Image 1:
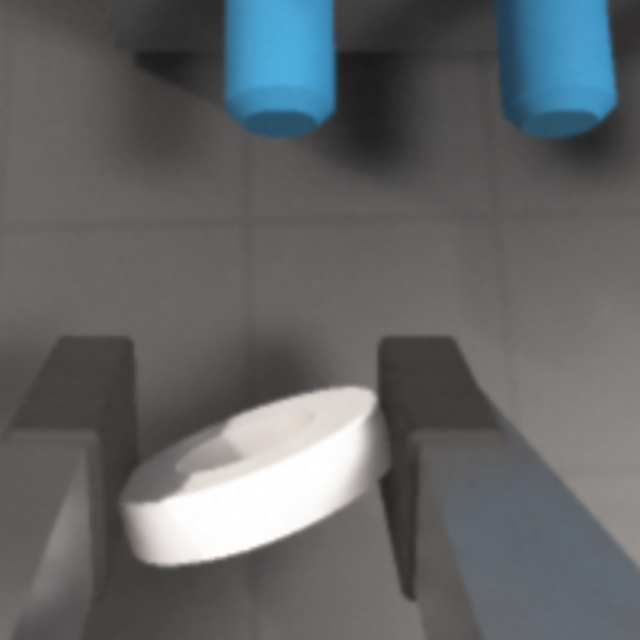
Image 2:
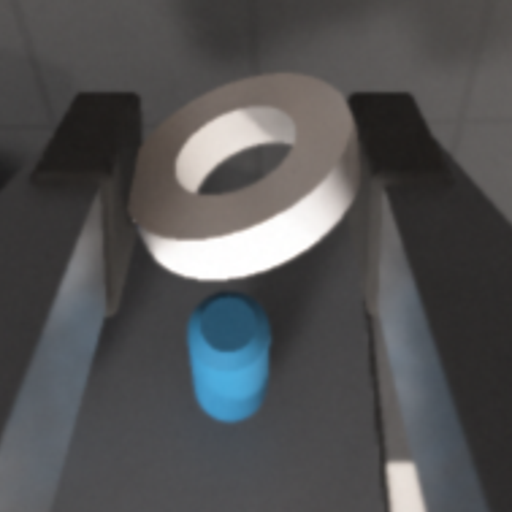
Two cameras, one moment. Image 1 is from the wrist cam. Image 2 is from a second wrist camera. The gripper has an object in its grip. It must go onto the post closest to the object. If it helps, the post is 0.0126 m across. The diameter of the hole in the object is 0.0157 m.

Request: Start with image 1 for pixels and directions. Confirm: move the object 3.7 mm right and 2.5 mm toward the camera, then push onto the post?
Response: Not yet. Swing the object's back end 20° left and 17° toward the camera, pivoting on its leading end. Then make that move, and slide it straight on.

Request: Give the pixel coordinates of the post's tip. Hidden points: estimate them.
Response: (279, 124)

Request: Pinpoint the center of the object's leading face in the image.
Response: (245, 440)

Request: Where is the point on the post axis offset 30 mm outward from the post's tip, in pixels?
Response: (280, 390)

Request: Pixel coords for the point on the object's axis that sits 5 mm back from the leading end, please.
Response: (261, 485)

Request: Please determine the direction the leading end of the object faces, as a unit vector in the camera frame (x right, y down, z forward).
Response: [-0.34, -0.94, -0.01]

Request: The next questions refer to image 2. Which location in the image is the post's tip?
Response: (228, 324)

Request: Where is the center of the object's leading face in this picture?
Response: (252, 184)

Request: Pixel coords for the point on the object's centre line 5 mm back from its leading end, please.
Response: (238, 154)

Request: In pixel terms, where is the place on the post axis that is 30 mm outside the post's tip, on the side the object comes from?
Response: (222, 223)

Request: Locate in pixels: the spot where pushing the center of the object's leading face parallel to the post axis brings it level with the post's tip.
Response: (252, 308)

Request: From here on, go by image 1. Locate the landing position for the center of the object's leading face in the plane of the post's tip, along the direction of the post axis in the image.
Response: (247, 131)
